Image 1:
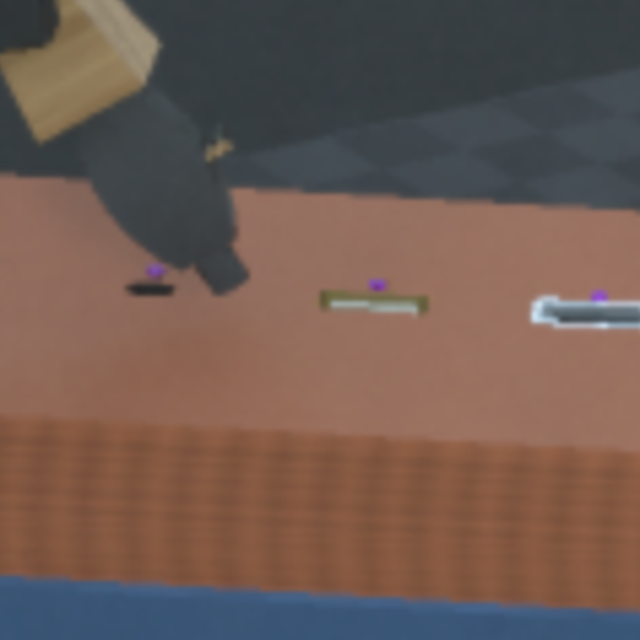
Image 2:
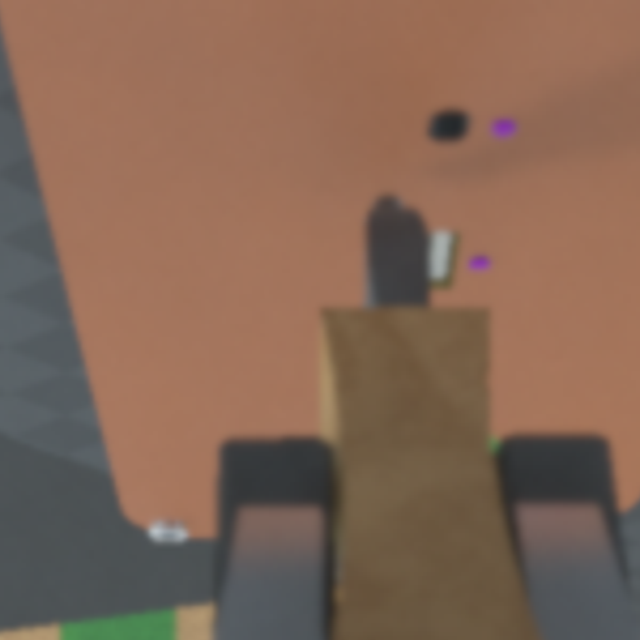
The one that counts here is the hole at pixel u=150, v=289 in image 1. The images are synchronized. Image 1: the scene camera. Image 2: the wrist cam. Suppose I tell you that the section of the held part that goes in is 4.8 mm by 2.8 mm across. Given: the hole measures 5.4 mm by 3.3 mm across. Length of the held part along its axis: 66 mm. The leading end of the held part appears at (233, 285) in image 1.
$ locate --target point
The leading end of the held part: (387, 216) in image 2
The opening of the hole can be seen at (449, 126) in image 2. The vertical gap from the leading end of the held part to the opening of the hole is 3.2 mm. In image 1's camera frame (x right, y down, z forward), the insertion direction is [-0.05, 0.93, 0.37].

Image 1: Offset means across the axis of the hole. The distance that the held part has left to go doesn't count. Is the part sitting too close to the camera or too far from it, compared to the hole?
Too close
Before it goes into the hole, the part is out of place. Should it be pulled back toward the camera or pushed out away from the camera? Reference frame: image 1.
Pushed out
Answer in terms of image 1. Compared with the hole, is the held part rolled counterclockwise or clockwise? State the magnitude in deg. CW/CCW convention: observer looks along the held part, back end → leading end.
Unclear from this view: somewhere between 6.0° clockwise and 23.0° counterclockwise. I'd look again from closer, or from another side.
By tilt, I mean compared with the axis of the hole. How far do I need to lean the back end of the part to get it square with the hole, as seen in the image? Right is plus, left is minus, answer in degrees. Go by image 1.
33.1°
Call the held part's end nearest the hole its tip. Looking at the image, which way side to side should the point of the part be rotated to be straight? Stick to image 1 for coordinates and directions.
Left
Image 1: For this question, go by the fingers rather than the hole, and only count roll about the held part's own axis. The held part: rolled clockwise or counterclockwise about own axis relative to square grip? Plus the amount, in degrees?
Hard to tell from this view: somewhere between 12.0° clockwise and 18.0° counterclockwise. A closer look or another angle would help.
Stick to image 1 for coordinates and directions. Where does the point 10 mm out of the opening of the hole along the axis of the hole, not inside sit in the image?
(150, 207)
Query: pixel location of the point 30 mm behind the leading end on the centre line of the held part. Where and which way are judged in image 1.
(83, 69)
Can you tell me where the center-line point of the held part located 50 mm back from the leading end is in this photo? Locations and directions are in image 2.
(421, 588)
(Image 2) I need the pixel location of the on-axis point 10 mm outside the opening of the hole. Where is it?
(456, 231)
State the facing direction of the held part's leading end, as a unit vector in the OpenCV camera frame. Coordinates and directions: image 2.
[-0.02, -0.45, 0.89]
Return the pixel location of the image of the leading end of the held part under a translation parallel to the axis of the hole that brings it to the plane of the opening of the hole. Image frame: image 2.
(386, 185)
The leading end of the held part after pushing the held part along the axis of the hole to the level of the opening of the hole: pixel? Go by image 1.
(232, 311)
